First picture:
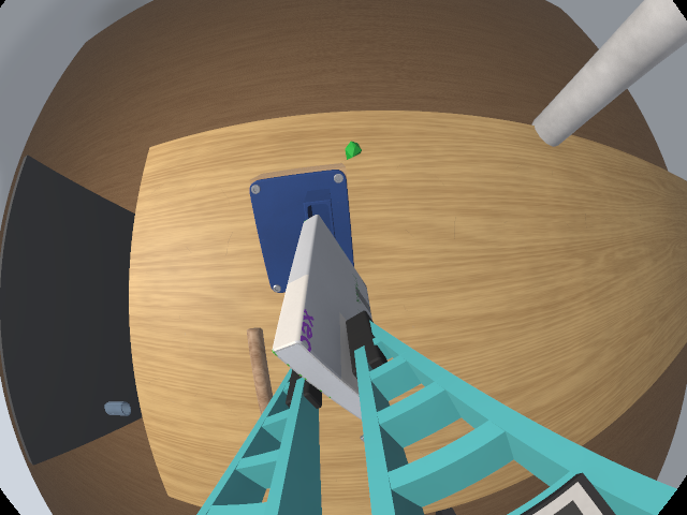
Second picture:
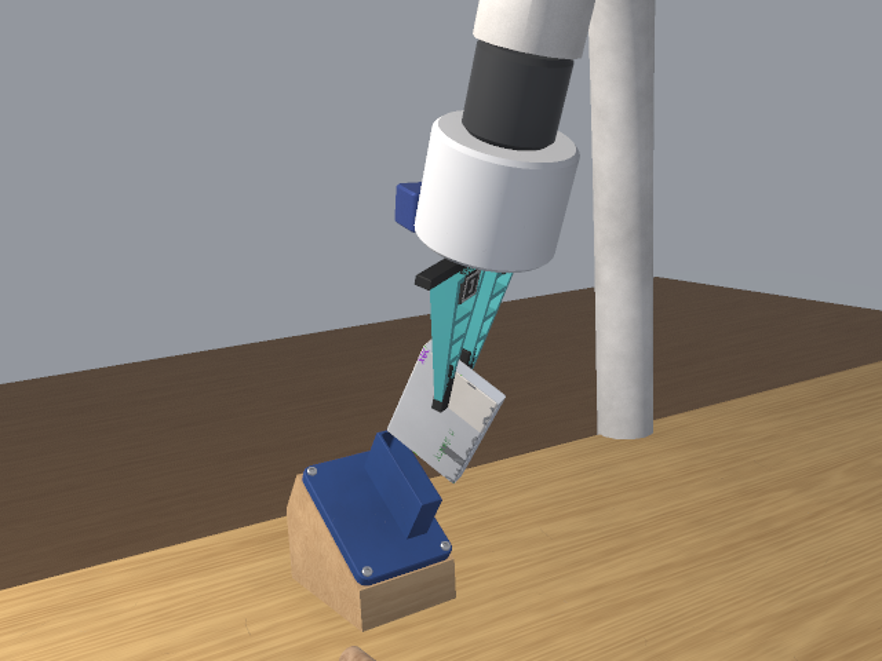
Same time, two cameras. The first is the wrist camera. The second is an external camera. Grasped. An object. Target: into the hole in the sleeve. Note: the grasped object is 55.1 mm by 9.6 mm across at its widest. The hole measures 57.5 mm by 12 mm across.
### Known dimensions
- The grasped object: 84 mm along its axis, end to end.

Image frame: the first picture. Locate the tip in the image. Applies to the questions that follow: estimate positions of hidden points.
[337, 256]

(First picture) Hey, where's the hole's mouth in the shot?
[323, 251]

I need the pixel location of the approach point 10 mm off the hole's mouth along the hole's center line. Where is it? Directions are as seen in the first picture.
[323, 258]

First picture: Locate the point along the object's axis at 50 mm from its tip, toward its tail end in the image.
[338, 320]

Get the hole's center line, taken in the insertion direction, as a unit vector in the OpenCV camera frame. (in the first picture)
[-0.05, -0.40, 0.92]

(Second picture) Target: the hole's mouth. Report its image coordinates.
[409, 465]

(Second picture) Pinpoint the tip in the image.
[423, 452]

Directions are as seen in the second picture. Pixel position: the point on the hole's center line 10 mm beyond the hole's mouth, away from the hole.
[413, 455]

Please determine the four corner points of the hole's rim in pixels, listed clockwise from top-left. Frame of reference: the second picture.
[380, 433], [396, 429], [439, 497], [422, 502]

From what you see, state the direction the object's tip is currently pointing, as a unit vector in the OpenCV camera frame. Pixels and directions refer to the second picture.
[-0.29, 0.65, 0.71]

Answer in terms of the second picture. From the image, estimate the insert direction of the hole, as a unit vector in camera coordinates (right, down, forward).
[-0.29, 0.71, 0.64]

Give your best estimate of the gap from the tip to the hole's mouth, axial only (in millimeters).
9.6 mm

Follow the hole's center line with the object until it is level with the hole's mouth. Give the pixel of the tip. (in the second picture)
[419, 462]

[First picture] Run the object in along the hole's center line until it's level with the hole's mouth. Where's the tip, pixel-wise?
[336, 249]

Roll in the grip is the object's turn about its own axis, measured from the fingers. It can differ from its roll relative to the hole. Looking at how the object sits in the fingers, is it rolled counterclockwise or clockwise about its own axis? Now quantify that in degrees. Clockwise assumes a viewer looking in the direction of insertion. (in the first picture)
0°

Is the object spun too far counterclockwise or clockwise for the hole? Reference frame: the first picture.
Counterclockwise

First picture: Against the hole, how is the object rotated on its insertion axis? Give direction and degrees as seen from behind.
Anticlockwise 25°

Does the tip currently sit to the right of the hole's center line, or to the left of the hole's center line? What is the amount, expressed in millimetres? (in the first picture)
right, 7.8 mm

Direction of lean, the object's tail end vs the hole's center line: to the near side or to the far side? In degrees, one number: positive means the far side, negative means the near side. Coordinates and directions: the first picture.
+5

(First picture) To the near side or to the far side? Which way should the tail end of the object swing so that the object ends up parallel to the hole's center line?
near side

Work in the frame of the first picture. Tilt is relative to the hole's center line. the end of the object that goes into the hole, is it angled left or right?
right

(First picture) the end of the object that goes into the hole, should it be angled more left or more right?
left
